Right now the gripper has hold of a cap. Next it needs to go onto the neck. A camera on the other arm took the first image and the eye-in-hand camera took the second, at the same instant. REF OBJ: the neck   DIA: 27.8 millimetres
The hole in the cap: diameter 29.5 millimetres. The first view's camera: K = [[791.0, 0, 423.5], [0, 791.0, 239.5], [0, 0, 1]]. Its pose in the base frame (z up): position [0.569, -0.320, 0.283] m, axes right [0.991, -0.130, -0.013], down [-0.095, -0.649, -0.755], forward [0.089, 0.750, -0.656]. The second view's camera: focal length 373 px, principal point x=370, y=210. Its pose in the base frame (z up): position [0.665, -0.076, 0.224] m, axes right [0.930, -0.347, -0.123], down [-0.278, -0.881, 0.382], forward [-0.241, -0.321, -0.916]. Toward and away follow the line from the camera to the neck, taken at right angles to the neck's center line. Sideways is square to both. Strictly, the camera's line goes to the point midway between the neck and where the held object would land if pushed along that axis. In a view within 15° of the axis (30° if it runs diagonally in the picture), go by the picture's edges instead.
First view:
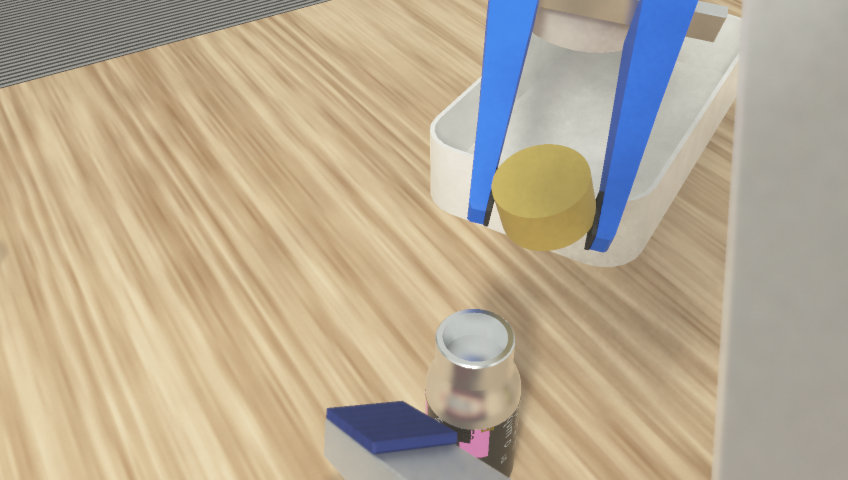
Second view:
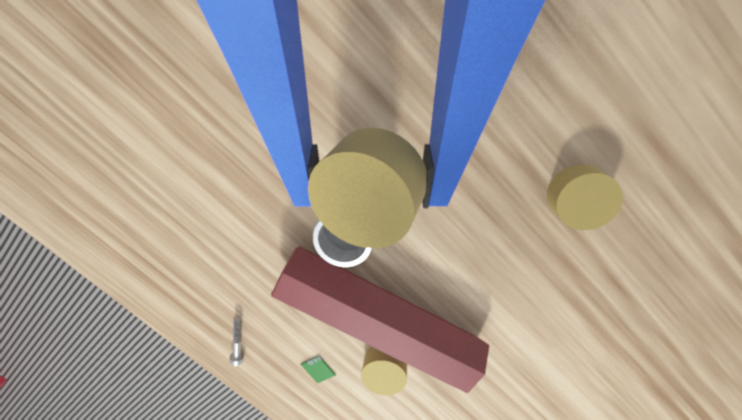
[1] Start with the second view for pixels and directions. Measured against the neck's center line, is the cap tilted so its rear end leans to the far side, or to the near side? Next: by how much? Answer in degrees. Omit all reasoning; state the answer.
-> far side, 16°
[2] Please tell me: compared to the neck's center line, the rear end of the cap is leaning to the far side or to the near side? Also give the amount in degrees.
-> far side, 16°
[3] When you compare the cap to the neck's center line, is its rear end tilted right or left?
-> left
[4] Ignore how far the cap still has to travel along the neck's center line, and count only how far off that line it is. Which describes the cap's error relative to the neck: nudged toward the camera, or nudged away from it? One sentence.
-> It's nudged toward the camera.
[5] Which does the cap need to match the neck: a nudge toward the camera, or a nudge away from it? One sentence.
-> It needs a nudge away from the camera.
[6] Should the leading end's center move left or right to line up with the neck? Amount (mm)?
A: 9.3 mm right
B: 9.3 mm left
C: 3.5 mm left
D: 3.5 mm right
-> C
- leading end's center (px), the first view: x=548, y=214
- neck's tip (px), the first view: x=475, y=336
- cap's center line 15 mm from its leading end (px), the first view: x=541, y=186
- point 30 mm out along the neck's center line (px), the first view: x=478, y=273
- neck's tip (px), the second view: x=342, y=240
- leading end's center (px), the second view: x=378, y=175
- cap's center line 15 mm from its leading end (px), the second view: x=362, y=198
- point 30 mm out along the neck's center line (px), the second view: x=326, y=277
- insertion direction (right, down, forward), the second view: [0.12, -0.38, 0.92]
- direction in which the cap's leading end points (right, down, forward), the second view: [0.33, -0.54, 0.77]
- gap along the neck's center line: 26.5 mm
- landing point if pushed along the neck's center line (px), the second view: x=385, y=155
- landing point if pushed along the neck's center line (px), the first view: x=542, y=268
